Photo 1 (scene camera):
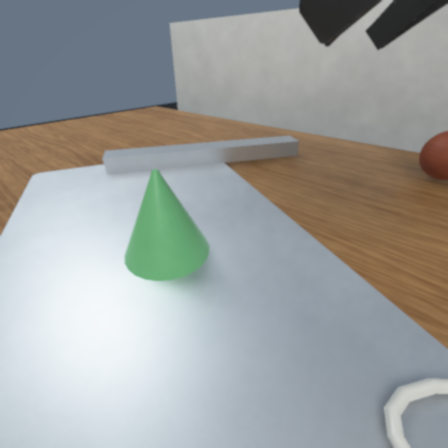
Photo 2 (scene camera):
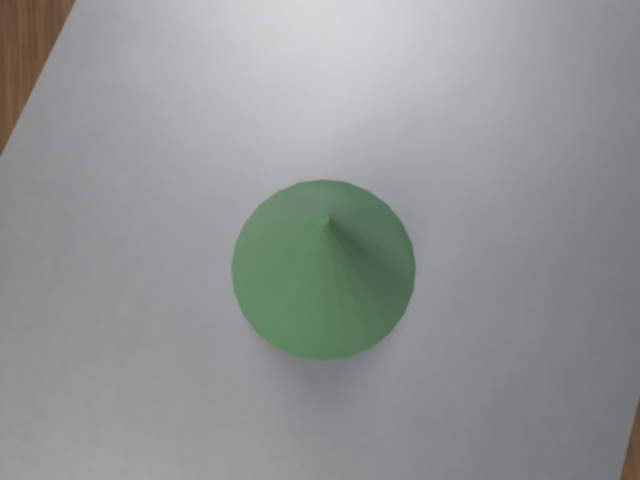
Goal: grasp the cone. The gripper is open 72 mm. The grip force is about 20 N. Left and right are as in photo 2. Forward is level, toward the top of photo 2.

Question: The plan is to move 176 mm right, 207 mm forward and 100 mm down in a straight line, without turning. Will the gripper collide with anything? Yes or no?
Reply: No
